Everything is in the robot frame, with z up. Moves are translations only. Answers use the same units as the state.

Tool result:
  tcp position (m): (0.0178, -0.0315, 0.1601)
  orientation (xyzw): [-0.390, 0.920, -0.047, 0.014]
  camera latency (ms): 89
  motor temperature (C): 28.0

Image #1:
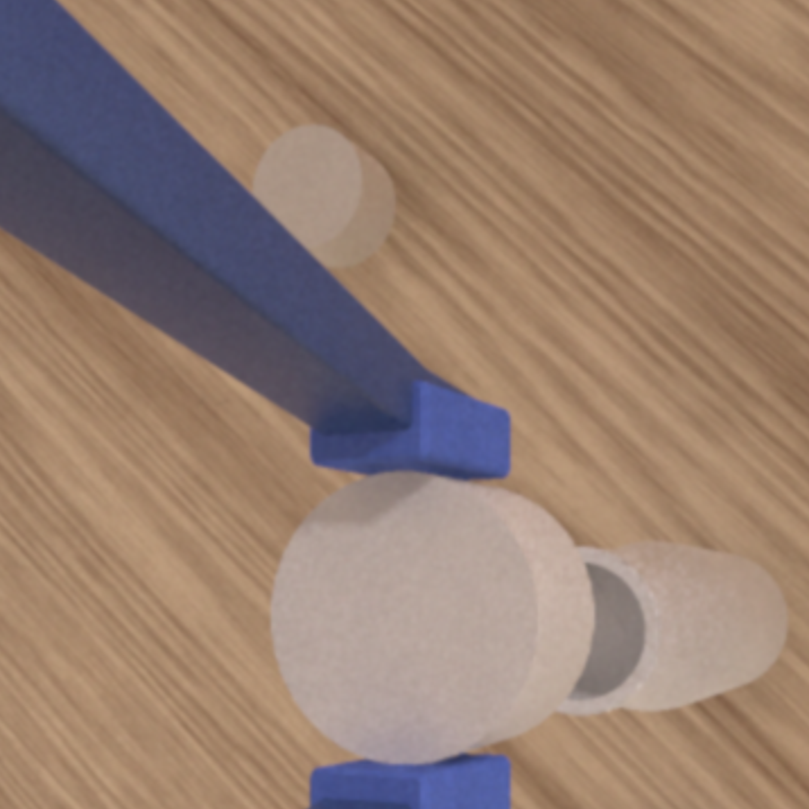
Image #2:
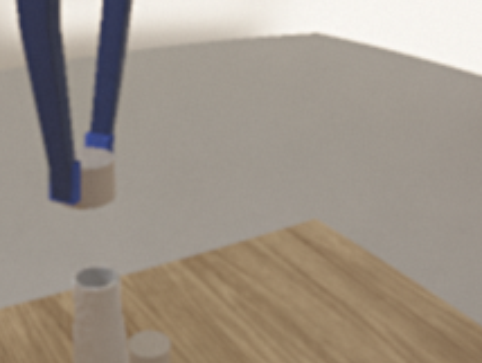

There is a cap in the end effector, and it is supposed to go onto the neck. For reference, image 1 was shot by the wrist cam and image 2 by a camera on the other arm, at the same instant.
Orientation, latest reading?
[-0.390, 0.920, -0.047, 0.014]
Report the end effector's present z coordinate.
0.1601
